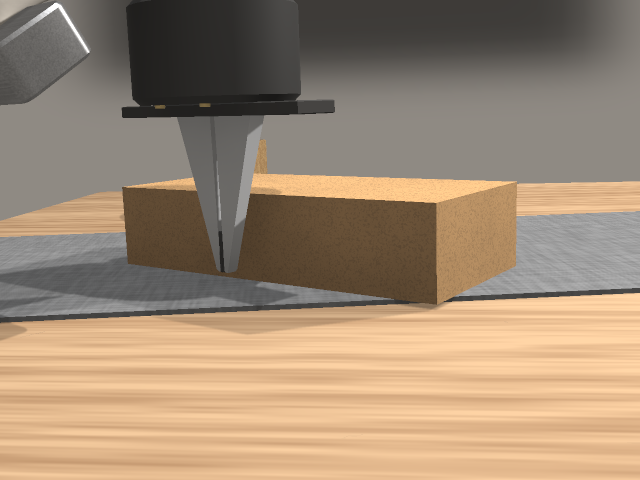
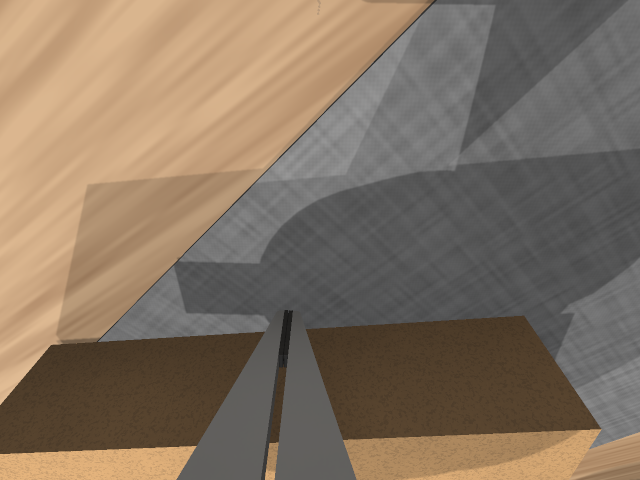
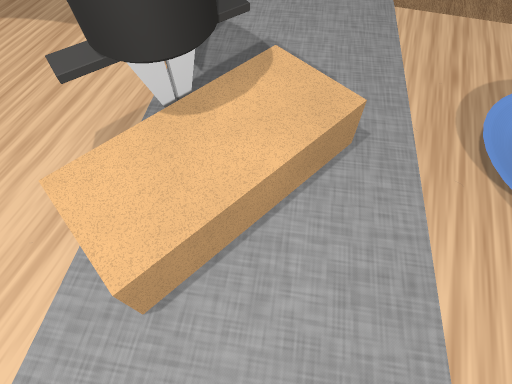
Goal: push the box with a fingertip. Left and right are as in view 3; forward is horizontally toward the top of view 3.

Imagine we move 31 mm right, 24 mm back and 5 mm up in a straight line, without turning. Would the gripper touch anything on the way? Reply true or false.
true
